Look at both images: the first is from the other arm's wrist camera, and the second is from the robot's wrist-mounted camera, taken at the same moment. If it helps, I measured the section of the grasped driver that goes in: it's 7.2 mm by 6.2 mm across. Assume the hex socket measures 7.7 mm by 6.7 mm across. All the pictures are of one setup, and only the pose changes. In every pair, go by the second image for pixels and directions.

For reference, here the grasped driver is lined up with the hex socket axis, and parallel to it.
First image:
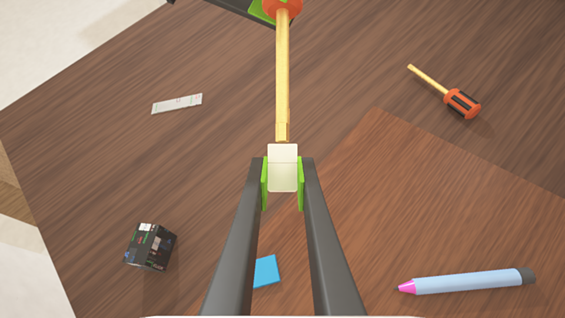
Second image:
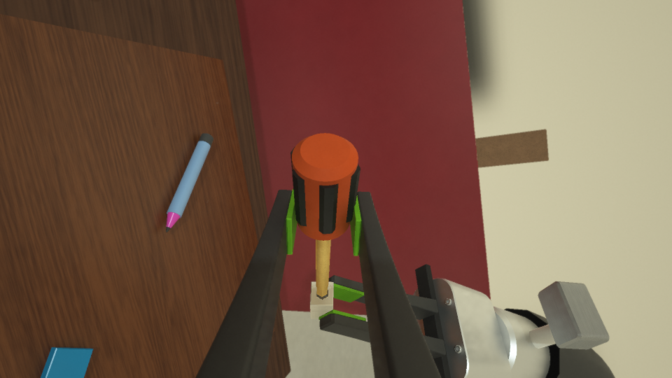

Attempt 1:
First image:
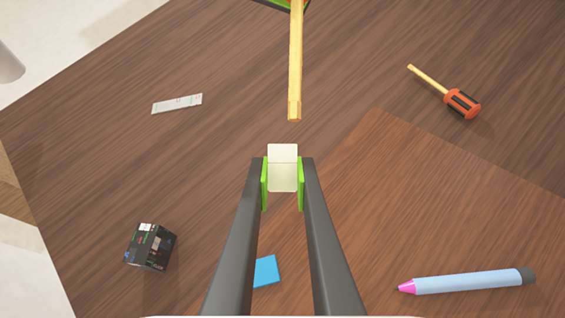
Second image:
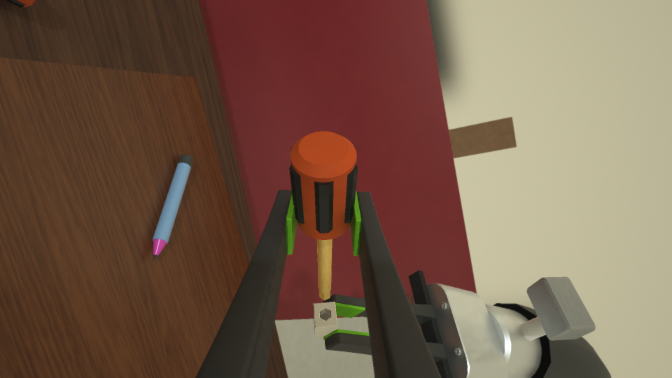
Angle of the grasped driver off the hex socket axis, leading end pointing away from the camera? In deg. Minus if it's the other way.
-2
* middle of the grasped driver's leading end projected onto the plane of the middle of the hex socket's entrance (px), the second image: (324, 304)

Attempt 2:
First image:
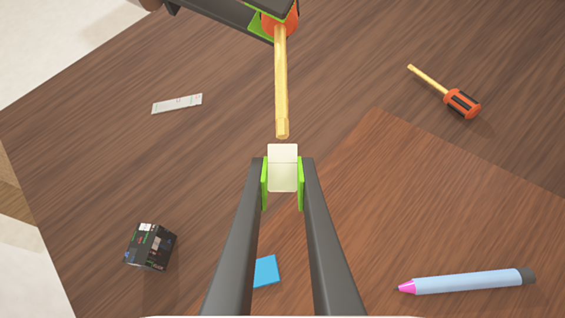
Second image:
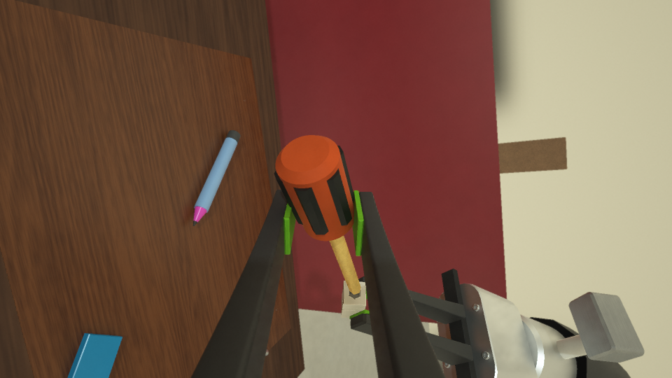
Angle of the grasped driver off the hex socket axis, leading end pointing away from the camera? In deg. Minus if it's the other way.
4
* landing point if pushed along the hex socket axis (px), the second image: (354, 292)

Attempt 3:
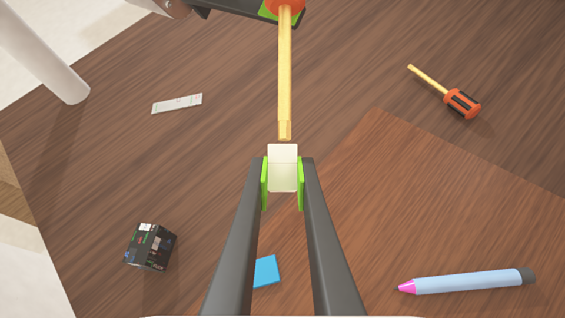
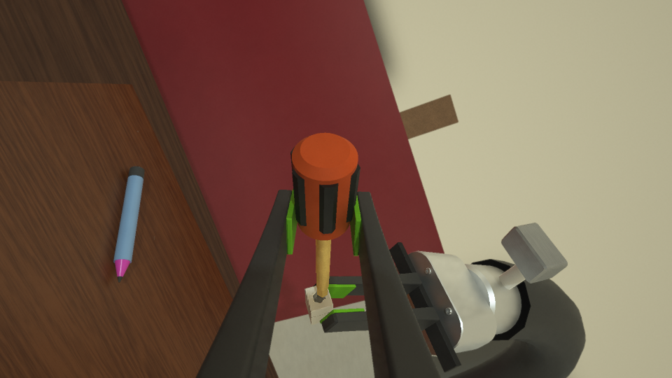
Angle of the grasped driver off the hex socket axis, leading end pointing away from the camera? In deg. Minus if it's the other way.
0
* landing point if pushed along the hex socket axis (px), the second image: (322, 294)

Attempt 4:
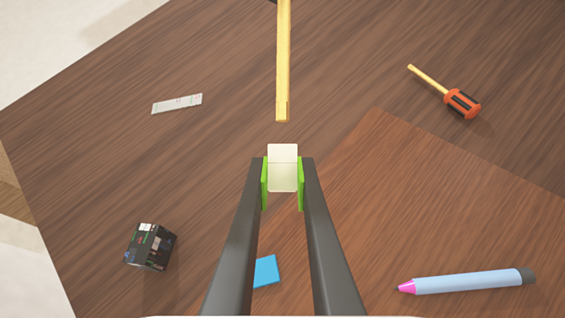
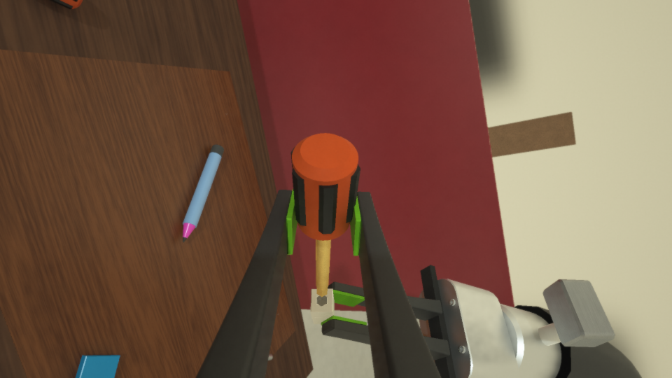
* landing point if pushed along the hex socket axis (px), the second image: (323, 299)
